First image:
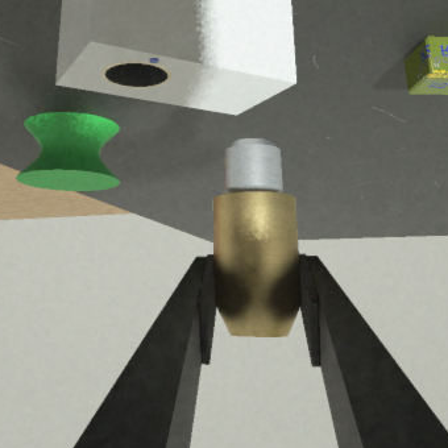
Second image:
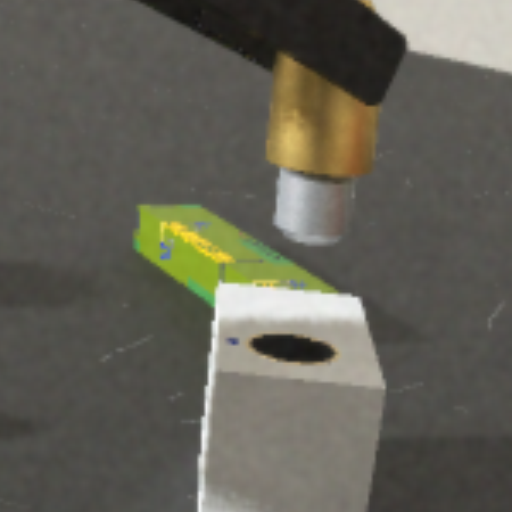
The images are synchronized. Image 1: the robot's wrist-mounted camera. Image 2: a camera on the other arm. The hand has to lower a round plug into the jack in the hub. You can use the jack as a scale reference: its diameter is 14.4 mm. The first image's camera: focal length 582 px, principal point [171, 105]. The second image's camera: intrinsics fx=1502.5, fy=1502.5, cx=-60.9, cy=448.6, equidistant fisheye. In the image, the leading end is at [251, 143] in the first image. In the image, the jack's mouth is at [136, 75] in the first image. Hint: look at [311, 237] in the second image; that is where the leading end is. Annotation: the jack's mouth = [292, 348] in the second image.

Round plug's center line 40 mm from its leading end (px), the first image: [258, 313]
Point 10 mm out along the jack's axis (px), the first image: [135, 117]
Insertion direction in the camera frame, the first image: [0.01, -0.94, 0.33]
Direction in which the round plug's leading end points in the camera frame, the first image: [0.01, -0.94, 0.33]
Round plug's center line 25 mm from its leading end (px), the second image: [325, 103]
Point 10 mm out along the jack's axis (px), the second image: [299, 290]
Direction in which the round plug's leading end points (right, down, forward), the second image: [-0.04, 0.92, 0.39]
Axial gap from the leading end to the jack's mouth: 11 mm
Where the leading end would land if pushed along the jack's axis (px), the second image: [304, 294]
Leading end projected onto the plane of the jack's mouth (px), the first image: [250, 102]
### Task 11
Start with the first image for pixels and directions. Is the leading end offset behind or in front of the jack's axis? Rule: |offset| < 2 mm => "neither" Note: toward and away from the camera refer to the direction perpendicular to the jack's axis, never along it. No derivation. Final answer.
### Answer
Behind
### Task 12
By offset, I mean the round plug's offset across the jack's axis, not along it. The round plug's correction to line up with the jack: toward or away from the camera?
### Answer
Toward
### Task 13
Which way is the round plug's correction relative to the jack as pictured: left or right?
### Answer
Left
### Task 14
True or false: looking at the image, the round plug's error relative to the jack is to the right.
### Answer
True
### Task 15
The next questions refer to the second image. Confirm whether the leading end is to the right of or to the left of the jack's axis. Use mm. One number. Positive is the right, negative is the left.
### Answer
+1
